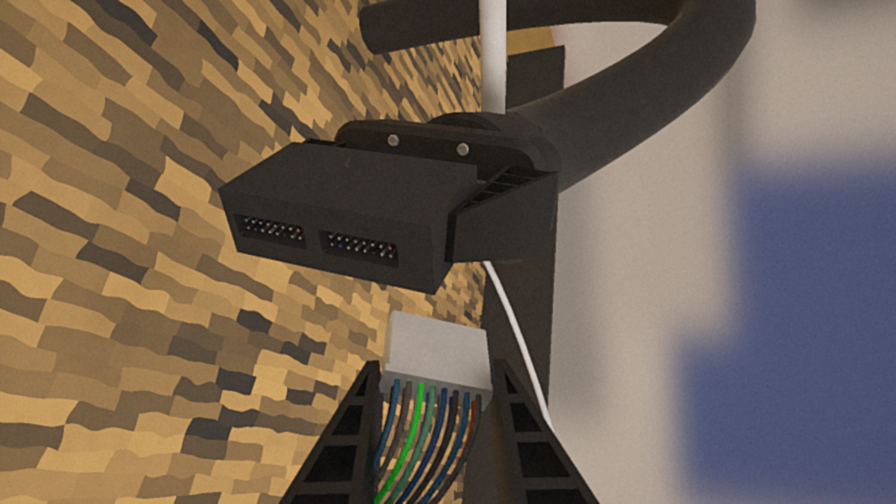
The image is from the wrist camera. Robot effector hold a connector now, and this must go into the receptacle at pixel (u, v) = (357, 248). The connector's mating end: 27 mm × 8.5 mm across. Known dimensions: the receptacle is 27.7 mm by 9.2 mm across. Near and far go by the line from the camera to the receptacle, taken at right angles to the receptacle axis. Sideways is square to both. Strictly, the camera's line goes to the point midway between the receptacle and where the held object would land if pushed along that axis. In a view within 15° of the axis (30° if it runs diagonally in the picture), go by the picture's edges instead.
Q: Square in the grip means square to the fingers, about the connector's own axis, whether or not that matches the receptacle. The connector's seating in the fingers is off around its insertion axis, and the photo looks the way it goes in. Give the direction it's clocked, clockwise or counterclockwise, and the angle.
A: clockwise, 19°
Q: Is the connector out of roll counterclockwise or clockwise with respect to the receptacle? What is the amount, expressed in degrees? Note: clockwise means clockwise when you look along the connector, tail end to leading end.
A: clockwise, 21 deg
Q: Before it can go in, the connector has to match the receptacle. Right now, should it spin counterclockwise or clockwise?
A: counterclockwise
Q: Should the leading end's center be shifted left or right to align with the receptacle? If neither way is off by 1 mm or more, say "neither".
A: left
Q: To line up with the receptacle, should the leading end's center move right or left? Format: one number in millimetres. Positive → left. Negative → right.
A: 32.6
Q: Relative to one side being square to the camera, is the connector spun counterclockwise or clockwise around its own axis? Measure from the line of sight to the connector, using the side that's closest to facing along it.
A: clockwise
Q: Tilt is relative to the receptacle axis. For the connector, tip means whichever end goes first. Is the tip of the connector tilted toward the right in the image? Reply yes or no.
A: no
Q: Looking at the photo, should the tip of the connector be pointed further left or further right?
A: It should be pointed further right.
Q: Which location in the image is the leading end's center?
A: (435, 329)
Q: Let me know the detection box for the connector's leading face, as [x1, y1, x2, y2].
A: [384, 309, 486, 348]
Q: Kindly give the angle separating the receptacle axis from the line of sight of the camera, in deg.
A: 45 deg
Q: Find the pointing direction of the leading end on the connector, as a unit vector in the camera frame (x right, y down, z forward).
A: [-0.02, -0.63, 0.77]
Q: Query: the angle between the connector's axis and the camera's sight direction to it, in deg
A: 48 deg
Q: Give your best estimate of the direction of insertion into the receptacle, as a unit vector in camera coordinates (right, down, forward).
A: [0.35, -0.53, 0.77]
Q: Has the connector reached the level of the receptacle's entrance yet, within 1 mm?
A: no
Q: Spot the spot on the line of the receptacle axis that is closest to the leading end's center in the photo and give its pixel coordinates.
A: (329, 279)
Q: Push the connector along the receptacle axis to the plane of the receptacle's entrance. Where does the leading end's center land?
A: (455, 293)
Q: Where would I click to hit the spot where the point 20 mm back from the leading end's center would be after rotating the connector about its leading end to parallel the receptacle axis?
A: (406, 382)
